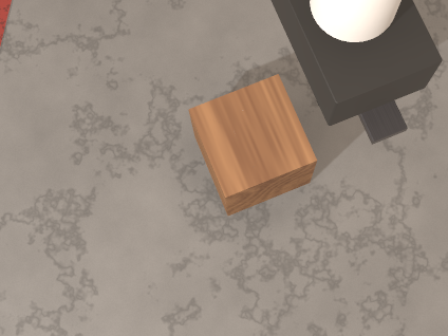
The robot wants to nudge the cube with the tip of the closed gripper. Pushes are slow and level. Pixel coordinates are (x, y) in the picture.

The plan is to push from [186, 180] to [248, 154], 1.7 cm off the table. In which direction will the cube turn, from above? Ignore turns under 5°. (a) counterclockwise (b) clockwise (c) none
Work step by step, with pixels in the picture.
In the picture, it goes mostly right.
The center of mass is at [252, 147]. Projected to the push's height, it's at [252, 153].
The push's line passes through the center of mass.
Pushing right, through the center of mass, slides it with almost no turn.
Answer: c
